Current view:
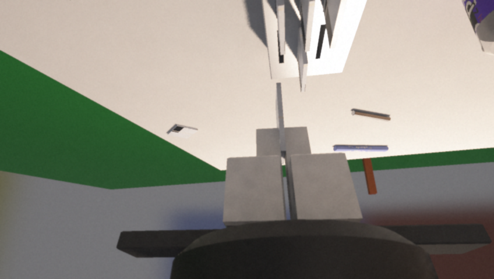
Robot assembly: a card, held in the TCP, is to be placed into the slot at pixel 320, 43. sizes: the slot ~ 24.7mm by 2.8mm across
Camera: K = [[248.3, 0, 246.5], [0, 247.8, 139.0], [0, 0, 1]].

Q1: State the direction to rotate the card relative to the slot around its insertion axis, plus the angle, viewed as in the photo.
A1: counterclockwise, 4°
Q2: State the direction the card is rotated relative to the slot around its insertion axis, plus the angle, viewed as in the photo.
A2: clockwise, 4°
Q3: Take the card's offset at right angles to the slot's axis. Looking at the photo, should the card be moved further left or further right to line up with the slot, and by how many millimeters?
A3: Further right, 22.8 mm
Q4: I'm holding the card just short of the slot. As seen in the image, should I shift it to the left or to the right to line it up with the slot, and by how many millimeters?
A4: To the right, 22.8 mm
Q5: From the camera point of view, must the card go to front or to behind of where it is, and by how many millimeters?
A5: To front, 3.9 mm
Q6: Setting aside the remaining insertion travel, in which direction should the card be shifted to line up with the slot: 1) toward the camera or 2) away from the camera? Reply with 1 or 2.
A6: 1
